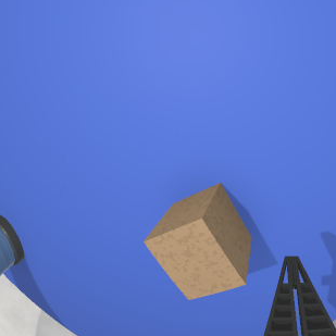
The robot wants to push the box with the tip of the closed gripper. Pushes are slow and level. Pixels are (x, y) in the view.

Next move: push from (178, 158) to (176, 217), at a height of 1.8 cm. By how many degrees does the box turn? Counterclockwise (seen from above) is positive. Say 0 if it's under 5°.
17
